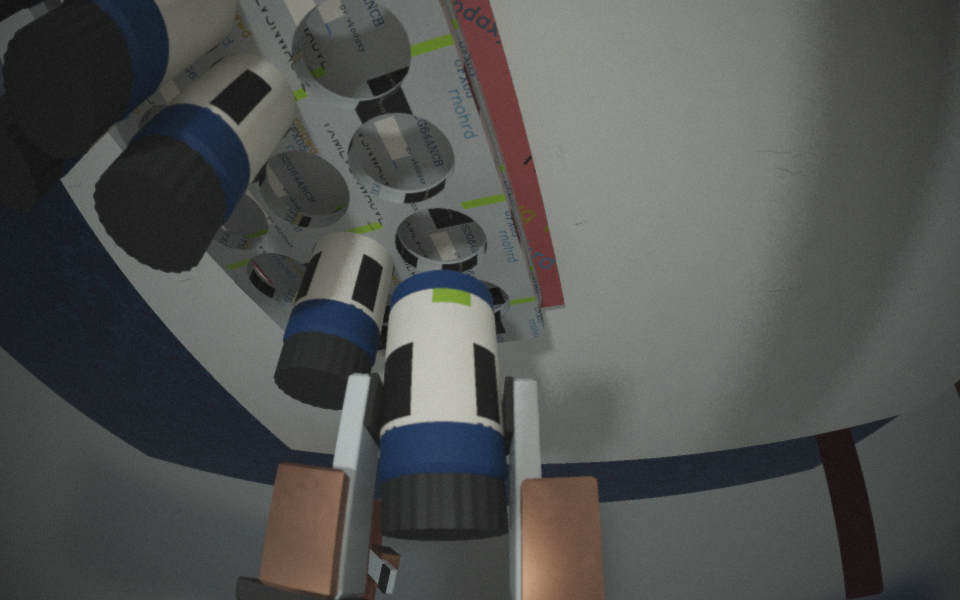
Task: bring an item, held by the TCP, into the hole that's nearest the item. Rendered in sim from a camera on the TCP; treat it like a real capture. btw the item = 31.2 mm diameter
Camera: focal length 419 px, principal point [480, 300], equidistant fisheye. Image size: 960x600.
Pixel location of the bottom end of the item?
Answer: [441, 299]

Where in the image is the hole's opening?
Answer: [440, 244]

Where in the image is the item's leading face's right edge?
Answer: [485, 301]

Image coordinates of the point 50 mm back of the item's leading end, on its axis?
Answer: [442, 458]

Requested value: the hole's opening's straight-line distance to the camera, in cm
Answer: 14.6 cm

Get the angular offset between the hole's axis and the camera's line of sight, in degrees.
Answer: 44°

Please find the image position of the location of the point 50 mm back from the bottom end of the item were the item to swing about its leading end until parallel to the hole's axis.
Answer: [428, 458]

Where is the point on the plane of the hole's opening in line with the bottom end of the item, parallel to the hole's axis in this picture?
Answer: [447, 244]

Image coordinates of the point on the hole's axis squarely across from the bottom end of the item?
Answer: [434, 299]

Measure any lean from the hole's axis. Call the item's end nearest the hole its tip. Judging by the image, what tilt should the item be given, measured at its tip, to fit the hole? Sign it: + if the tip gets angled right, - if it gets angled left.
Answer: 4°

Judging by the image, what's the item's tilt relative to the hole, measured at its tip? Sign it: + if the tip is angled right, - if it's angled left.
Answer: -4°

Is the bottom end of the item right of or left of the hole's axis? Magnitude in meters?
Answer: right, 0.0023 m

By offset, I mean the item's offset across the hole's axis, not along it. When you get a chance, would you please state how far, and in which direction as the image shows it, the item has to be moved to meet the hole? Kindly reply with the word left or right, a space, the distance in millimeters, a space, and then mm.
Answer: left 2.3 mm
